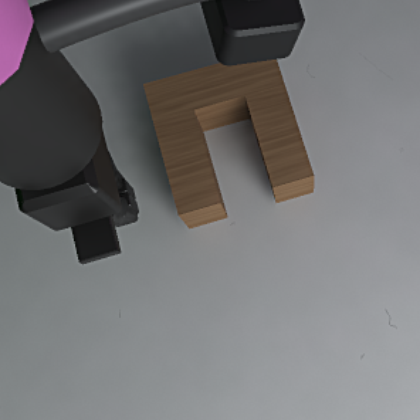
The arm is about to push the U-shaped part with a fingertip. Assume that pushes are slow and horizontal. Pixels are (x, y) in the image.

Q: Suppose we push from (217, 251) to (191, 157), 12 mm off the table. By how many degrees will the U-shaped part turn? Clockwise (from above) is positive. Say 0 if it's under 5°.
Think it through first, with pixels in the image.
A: In the image, it goes mostly up.
The center of mass is at (228, 132).
The push's line passes left of the center of mass.
Pushing up, left of the center of mass, turns it clockwise.
Answer: 29
